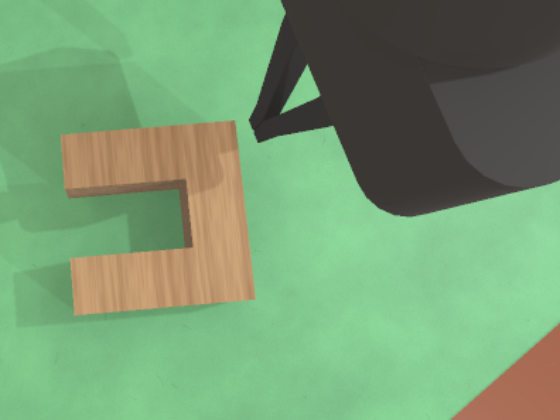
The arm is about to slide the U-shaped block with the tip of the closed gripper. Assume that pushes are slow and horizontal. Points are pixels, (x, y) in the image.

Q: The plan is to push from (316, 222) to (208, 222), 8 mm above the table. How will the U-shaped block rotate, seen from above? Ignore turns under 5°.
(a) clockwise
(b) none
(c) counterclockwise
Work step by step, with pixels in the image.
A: In the image, it goes mostly left.
The center of mass is at (163, 218).
The push's line passes through the center of mass.
Pushing left, through the center of mass, slides it with almost no turn.
Answer: b
